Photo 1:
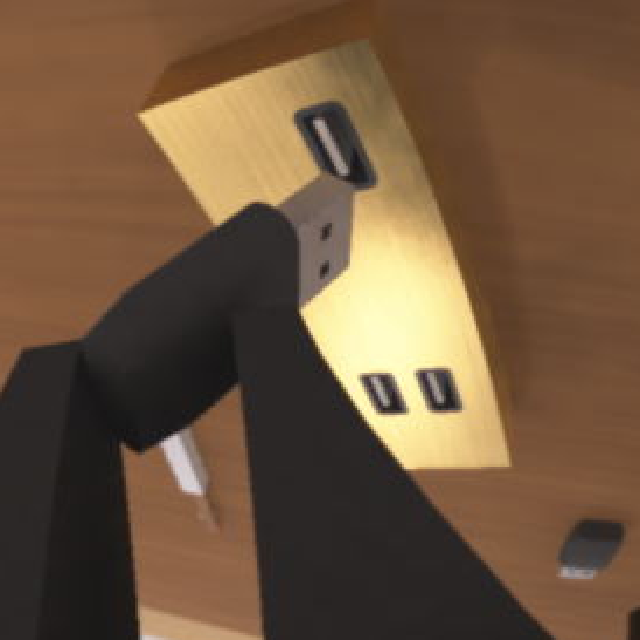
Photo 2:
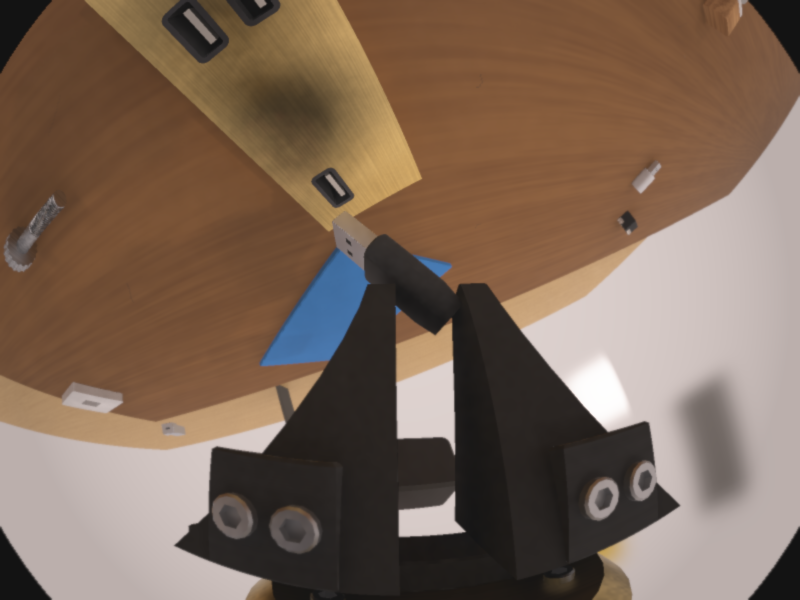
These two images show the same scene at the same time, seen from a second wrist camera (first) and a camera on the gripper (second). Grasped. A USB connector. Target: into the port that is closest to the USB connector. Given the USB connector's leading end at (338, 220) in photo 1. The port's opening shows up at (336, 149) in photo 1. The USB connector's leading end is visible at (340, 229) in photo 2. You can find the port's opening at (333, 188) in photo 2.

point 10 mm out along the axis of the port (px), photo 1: (327, 197)
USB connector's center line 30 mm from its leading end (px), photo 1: (153, 367)
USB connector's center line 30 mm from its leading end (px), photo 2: (431, 305)
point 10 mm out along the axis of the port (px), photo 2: (342, 211)
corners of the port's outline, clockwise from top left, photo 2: (314, 180), (330, 170), (351, 196), (336, 205)
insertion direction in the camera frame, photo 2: [-0.37, -0.84, 0.41]
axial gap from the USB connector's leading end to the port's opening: 15.0 mm
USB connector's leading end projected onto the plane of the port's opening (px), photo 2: (327, 193)
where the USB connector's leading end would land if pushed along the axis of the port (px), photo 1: (351, 145)
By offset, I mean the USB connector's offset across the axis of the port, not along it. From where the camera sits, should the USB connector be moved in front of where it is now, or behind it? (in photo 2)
in front
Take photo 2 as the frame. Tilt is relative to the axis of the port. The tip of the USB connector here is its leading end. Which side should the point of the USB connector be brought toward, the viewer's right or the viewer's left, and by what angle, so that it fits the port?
The viewer's right, 26.4°
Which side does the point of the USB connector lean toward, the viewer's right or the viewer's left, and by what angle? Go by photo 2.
The viewer's left, 26.4°
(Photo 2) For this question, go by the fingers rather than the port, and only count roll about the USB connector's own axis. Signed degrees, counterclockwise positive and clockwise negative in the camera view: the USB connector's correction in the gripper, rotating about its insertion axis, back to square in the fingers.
7.3°
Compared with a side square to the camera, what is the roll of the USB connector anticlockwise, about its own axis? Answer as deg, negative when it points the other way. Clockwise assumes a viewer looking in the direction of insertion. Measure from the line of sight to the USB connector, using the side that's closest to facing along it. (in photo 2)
-22.3
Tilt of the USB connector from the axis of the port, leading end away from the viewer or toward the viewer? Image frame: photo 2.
toward
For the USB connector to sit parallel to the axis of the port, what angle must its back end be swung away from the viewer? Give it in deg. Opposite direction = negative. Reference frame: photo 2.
-10.6
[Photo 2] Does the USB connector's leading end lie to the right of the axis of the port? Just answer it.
no
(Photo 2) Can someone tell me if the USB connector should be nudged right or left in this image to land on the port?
It should be nudged right.
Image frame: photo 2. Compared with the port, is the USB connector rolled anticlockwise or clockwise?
clockwise
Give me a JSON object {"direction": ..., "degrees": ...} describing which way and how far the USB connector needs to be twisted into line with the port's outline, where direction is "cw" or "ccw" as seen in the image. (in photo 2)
{"direction": "ccw", "degrees": 21.3}
